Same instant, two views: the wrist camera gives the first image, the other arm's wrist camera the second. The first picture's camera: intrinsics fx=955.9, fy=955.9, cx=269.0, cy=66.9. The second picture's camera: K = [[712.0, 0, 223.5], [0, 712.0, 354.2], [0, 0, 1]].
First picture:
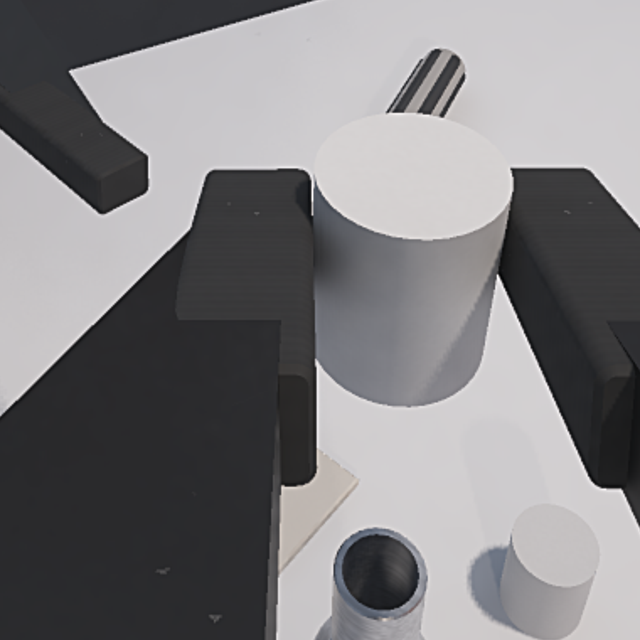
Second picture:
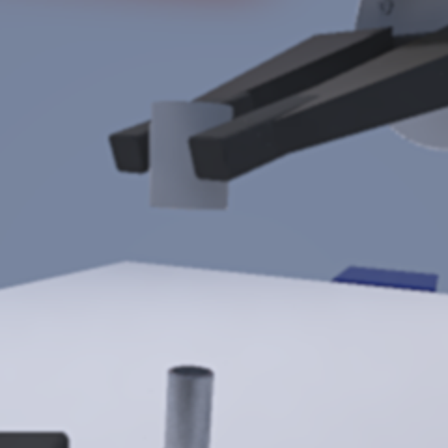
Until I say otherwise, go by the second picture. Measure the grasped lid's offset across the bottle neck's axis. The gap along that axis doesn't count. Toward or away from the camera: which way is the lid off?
Toward the camera
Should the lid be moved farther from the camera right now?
Yes
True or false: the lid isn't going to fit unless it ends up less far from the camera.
False
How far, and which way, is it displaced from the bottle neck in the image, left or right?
2.5 mm left
